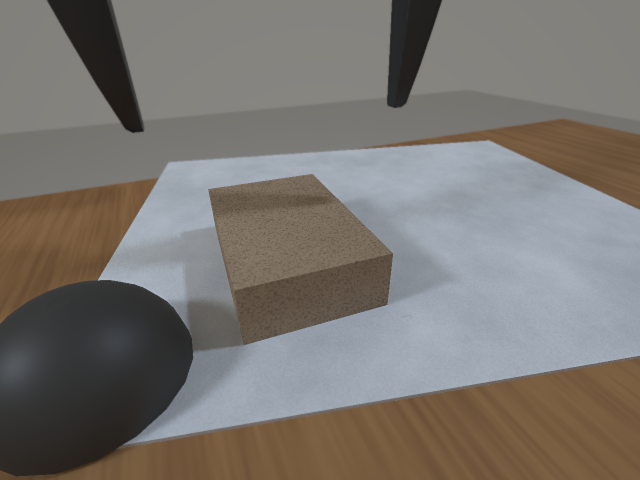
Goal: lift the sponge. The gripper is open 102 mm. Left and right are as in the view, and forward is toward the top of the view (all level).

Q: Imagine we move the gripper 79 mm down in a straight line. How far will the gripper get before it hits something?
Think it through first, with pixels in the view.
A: Path of the gripper's tip: [280, 117] to [291, 273]
Height above the table: 71 mm to -8 mm
After 71 mm, a finger hits the table at [387, 243].
Answer: About 71 mm
